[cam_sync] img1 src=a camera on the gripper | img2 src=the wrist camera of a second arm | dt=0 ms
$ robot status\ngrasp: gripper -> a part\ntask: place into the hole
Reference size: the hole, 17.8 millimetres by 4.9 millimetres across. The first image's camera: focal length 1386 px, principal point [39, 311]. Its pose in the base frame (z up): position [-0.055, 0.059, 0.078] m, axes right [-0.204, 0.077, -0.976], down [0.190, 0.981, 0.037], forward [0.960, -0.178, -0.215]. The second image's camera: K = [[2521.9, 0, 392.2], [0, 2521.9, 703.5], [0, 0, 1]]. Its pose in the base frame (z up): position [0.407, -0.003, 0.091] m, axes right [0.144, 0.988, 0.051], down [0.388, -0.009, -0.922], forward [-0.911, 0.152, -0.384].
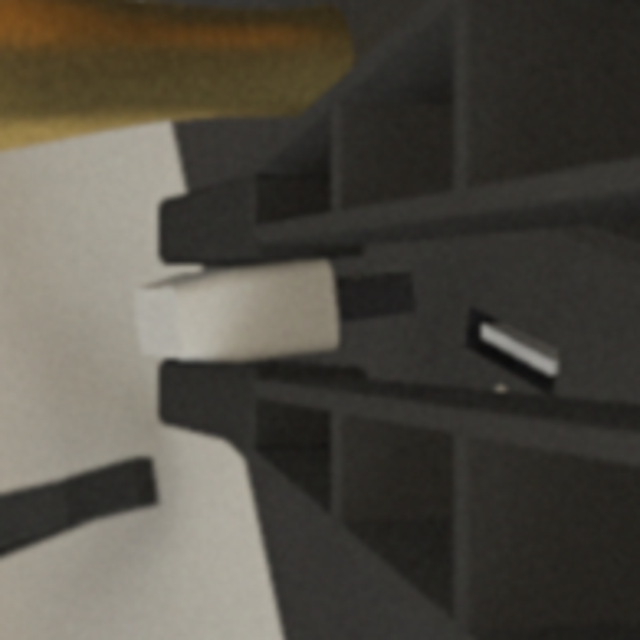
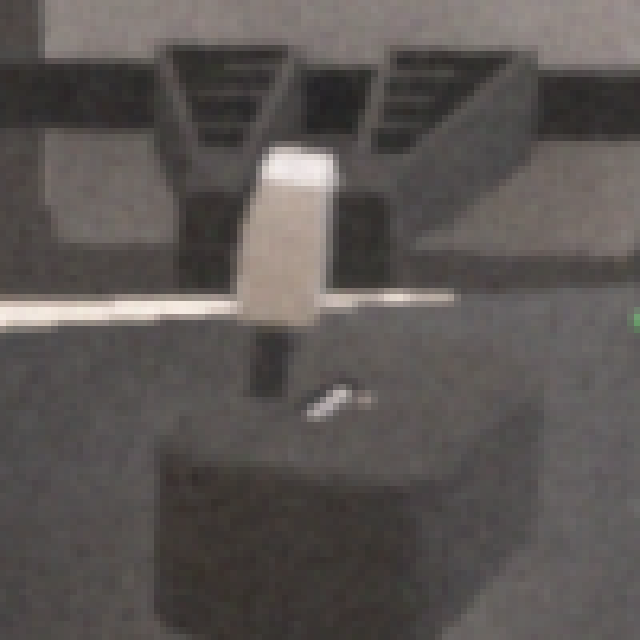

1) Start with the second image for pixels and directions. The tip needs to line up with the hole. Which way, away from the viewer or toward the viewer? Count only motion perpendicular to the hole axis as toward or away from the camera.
away
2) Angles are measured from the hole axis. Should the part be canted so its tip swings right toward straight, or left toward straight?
Right
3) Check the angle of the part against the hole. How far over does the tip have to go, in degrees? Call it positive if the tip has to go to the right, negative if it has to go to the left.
+5°
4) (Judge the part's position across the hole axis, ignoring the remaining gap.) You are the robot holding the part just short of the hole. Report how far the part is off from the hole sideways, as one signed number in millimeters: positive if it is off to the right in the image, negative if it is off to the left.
-7.6 mm
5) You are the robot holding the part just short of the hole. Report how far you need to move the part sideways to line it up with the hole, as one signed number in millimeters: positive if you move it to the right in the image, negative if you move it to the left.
+7.6 mm
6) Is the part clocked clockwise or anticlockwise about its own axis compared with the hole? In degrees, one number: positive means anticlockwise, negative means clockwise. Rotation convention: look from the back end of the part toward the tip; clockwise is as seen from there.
15
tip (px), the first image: [381, 292]
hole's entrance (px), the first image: [508, 348]
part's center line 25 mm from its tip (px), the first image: [178, 319]
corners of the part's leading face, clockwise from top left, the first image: [348, 275], [412, 271], [417, 312], [353, 311]
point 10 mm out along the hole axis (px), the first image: [423, 352]
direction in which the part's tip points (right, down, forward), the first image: [0.97, -0.13, 0.19]
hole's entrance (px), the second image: [328, 397]
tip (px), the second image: [271, 379]
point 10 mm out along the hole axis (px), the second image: [331, 325]
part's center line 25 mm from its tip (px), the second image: [295, 187]
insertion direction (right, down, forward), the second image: [-0.05, 0.92, 0.38]
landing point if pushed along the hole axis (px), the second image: [270, 428]
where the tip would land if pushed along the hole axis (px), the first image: [432, 290]
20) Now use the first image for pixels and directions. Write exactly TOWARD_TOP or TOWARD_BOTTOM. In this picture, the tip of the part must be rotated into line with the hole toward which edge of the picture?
TOWARD_BOTTOM
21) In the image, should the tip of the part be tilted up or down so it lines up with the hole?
down
